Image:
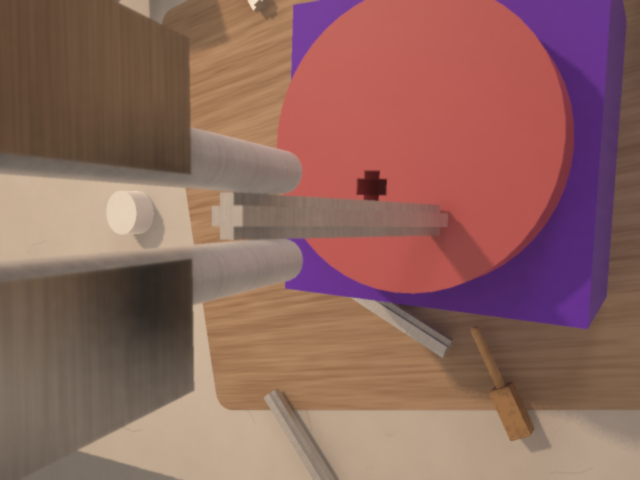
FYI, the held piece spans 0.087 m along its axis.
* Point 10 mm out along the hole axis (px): (358, 186)
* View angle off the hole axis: 26 degrees
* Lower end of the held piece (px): (433, 220)
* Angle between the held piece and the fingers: 20 degrees
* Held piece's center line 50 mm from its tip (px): (337, 218)
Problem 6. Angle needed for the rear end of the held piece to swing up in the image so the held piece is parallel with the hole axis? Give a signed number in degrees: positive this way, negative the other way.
-1
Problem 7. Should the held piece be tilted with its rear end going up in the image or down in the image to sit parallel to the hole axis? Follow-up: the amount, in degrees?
Down, 1 degree
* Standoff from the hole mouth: 2.8 mm
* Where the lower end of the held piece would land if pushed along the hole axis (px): (436, 220)
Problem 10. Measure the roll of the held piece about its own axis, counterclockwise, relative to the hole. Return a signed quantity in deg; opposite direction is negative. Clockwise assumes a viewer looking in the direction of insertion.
3
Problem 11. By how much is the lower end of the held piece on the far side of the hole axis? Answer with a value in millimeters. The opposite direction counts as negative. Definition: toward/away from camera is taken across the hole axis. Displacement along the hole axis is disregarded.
-24.1
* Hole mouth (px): (371, 187)
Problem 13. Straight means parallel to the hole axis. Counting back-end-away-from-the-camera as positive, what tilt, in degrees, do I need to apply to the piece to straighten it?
-10 degrees
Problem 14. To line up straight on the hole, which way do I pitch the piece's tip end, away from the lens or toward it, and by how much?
Away from the lens, 10°
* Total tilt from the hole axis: 10 degrees
